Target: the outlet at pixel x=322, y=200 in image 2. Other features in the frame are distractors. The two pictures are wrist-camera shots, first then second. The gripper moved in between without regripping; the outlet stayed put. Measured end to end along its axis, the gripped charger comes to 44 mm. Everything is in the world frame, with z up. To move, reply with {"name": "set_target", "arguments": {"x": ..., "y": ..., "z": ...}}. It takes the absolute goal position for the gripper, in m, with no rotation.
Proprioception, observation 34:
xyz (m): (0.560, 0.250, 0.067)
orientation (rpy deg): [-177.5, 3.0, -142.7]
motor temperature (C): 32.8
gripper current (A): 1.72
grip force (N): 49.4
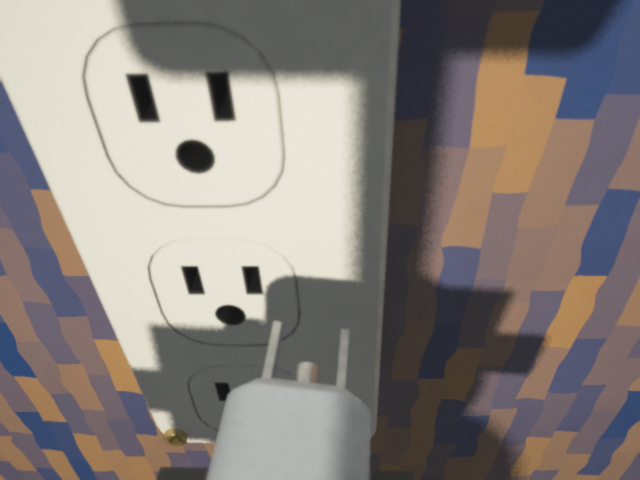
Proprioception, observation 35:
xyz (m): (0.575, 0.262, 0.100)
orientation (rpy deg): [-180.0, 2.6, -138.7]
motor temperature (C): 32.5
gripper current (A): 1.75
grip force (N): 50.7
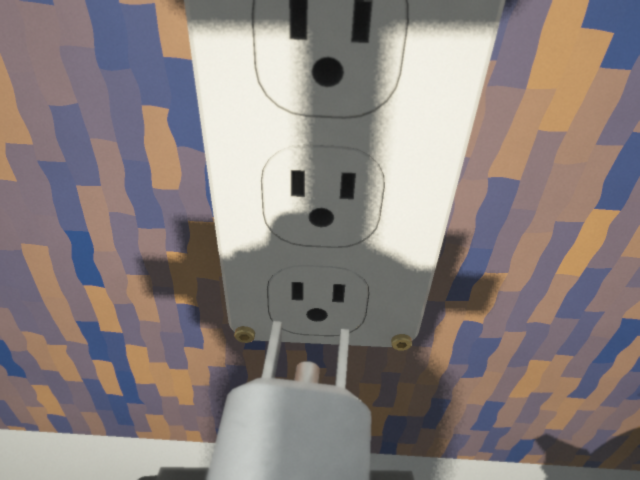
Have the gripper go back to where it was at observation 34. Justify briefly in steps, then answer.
Now at (0.575, 0.262, 0.100)
Move by (-0.015, -0.012, -0.033)
x: 0.575 - 0.015 = 0.560
y: 0.262 - 0.012 = 0.250
z: 0.100 - 0.033 = 0.067
Answer: {"name": "set_target", "arguments": {"x": 0.560, "y": 0.250, "z": 0.067}}
